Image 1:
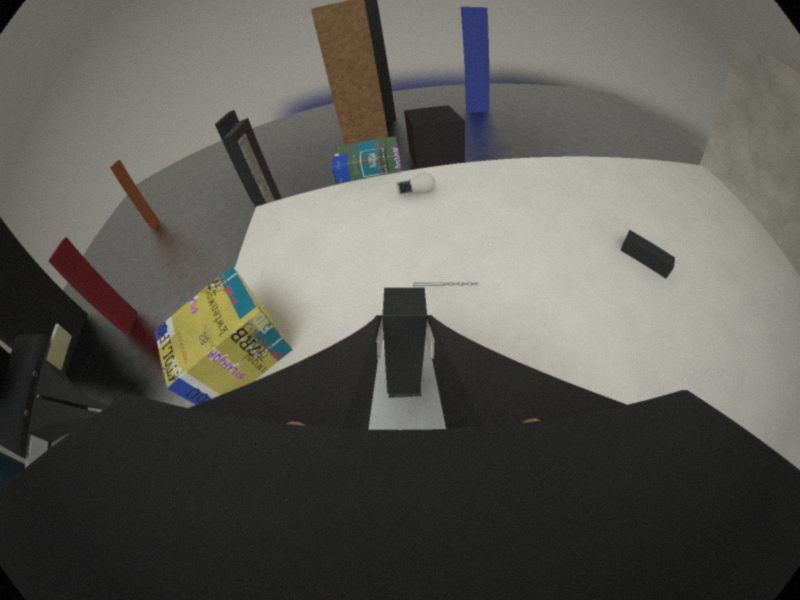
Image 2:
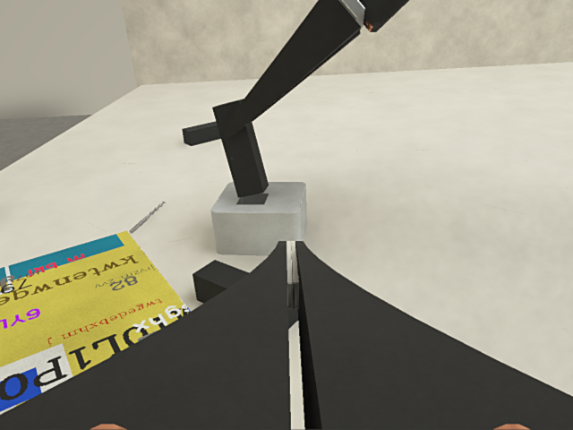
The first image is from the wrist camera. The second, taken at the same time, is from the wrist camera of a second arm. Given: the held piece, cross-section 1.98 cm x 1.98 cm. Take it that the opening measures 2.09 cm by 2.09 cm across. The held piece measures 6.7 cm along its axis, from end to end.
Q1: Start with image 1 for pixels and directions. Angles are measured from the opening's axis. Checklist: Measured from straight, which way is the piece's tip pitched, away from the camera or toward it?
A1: The tip is pitched 10° toward the camera.
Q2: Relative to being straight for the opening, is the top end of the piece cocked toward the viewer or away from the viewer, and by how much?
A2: Away from the viewer, 10°
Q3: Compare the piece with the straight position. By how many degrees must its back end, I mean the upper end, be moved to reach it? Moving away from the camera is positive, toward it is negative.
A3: -10°
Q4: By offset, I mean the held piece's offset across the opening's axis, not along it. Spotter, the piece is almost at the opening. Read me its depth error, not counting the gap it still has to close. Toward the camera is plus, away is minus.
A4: +1 mm
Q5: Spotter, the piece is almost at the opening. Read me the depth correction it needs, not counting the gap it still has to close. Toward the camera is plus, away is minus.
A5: -1 mm
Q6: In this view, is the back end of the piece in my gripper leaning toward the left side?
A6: No
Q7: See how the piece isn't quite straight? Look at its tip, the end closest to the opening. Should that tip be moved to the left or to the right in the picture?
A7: Right
